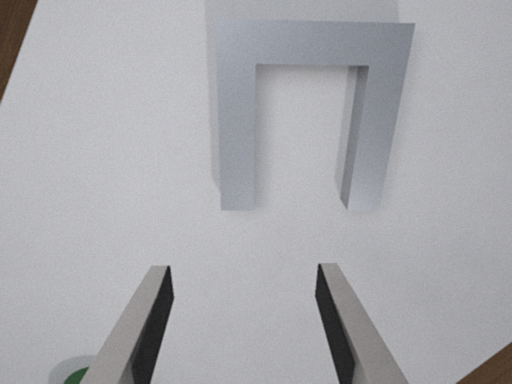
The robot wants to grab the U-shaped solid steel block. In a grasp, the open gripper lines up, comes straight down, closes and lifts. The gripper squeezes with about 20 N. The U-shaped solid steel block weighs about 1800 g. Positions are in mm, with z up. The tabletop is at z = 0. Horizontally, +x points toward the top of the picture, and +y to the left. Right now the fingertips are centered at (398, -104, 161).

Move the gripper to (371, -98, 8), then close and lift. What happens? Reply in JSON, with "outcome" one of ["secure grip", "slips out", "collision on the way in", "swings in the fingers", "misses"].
{"outcome": "swings in the fingers"}
